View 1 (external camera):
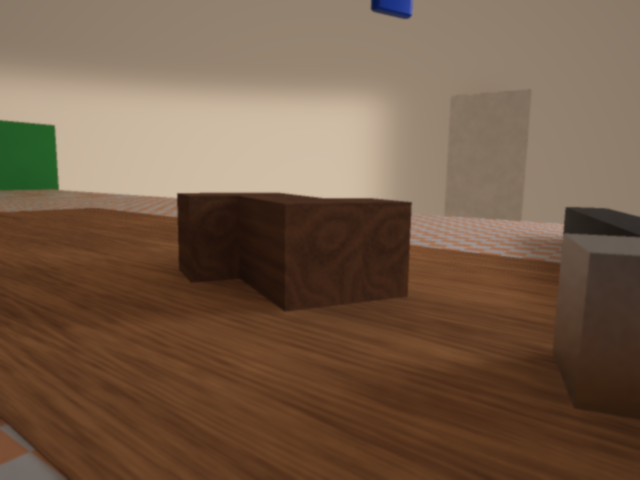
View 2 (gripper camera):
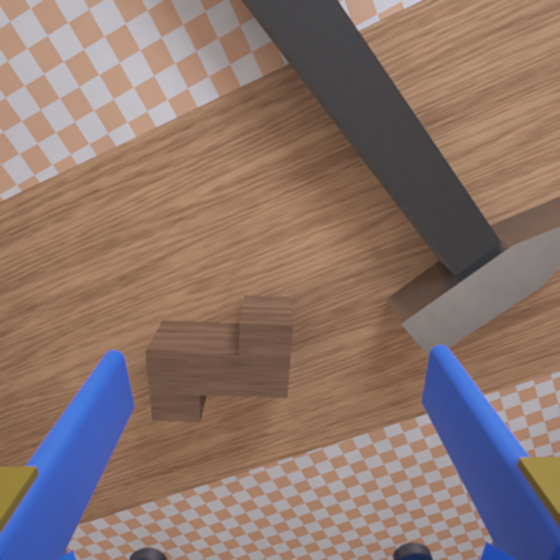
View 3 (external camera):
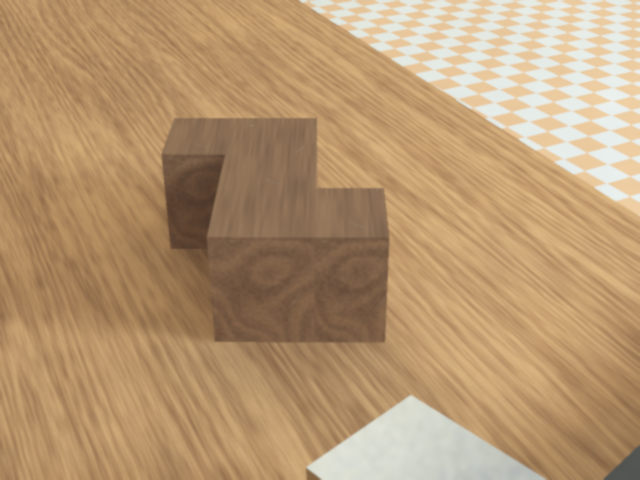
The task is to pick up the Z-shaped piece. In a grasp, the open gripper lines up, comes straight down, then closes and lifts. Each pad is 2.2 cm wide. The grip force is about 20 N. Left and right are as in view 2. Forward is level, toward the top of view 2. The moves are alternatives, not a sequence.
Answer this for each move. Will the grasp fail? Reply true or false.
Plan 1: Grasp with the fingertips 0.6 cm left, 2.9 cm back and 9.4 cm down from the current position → false
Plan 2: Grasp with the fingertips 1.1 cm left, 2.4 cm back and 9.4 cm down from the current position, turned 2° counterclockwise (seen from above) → false
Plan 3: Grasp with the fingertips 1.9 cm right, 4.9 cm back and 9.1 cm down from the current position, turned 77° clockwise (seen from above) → true
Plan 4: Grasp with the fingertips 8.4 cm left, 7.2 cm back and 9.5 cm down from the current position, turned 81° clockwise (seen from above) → true
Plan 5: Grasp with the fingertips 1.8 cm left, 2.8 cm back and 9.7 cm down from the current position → false
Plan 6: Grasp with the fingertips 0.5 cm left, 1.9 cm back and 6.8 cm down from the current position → true
